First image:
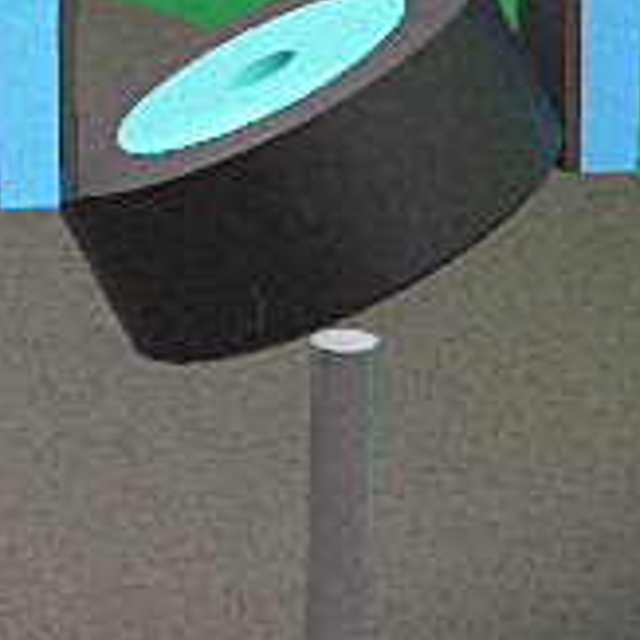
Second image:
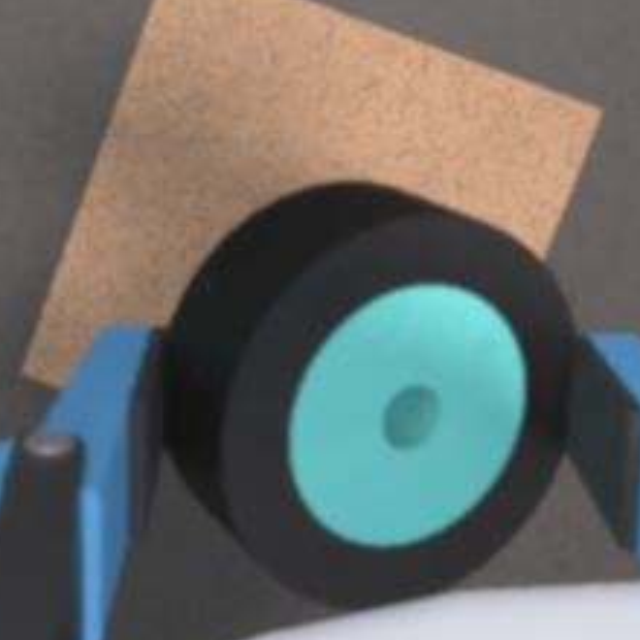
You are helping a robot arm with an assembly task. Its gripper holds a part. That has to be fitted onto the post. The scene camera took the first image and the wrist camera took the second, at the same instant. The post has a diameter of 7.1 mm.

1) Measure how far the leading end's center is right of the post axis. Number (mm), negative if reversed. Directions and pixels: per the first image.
0.1
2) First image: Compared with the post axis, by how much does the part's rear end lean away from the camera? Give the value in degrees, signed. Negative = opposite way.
-1
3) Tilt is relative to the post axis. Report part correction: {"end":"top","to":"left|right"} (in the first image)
{"end":"top","to":"right"}
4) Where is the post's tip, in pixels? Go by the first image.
(344, 340)
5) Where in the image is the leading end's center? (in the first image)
(348, 238)
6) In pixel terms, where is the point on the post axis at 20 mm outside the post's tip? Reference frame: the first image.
(349, 160)
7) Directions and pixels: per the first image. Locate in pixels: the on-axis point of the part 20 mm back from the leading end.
(263, 74)
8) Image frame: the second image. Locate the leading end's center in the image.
(329, 362)
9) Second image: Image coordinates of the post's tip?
(326, 348)
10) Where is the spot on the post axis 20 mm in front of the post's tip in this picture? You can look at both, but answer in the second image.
(332, 381)
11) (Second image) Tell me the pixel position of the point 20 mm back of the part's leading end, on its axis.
(409, 415)
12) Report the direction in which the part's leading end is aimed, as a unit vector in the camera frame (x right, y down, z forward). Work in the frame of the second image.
[-0.42, -0.22, 0.88]
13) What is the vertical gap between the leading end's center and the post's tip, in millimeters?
11.5 mm
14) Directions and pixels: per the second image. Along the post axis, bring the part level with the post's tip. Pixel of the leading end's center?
(326, 345)
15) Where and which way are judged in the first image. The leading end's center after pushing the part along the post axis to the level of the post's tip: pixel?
(346, 341)
